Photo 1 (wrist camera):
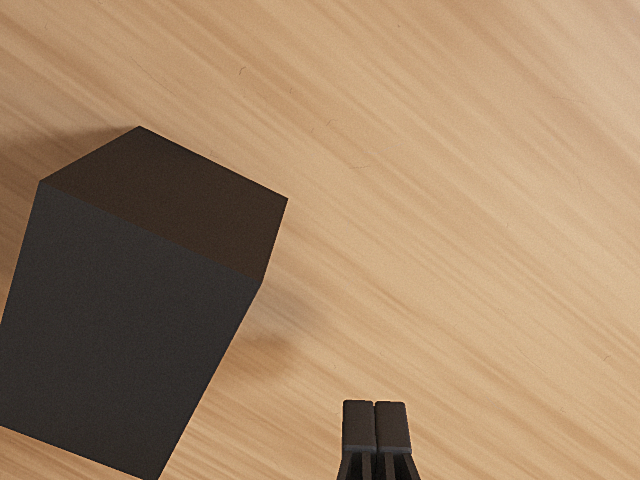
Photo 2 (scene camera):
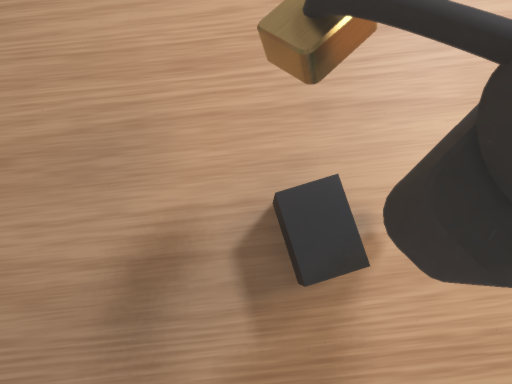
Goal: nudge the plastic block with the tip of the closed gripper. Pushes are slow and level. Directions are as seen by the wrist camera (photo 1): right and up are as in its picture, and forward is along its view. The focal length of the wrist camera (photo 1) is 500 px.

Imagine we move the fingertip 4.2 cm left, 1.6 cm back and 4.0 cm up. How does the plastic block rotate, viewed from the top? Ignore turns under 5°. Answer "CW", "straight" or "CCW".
CCW

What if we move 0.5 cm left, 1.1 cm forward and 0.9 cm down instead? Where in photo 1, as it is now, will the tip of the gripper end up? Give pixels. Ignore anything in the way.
(353, 439)

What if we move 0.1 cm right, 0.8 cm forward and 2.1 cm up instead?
(371, 343)

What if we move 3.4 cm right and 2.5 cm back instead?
(531, 464)
